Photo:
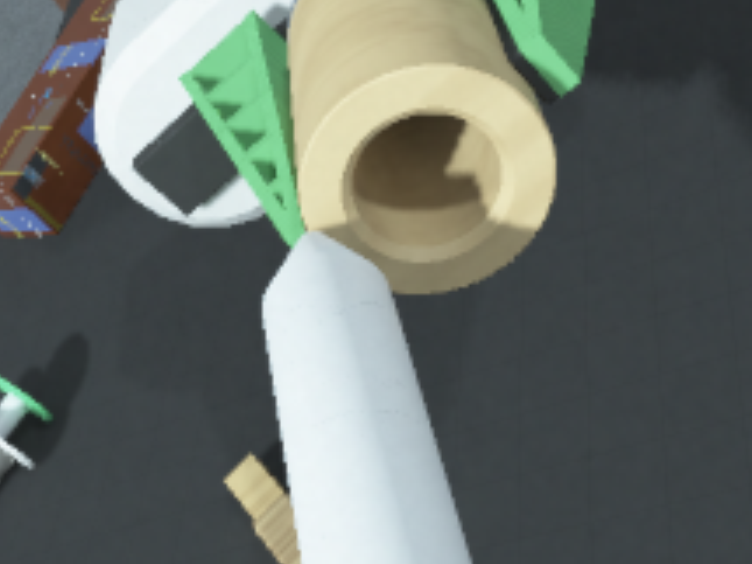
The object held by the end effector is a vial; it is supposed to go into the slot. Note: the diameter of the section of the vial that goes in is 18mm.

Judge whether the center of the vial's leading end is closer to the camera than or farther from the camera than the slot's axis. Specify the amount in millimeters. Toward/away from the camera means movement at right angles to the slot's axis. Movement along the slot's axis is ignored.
Farther, 5.6 mm
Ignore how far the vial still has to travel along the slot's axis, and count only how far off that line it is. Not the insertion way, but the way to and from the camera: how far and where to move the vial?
5.6 mm closer to the camera
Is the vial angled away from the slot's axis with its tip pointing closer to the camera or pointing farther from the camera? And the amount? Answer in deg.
Closer, 1 deg
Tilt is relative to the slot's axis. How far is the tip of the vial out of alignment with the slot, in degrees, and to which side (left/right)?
4 degrees, left
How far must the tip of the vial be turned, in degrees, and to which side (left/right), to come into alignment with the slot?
4 degrees, right
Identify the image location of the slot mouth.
[427, 188]
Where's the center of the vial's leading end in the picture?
[313, 244]
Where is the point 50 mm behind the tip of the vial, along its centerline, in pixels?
[364, 470]
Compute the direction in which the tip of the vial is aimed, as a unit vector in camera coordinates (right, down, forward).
[-0.11, -0.63, 0.77]
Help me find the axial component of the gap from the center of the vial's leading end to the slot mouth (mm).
1.1 mm
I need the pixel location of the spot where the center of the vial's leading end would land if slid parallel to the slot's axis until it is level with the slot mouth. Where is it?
[312, 240]
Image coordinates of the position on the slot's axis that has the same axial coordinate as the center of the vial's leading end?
[428, 191]
